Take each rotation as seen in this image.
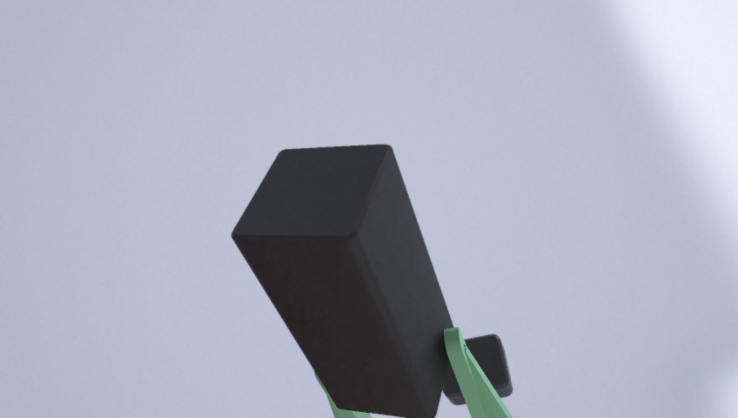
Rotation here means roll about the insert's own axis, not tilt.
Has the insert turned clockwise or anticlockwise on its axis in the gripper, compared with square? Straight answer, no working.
clockwise
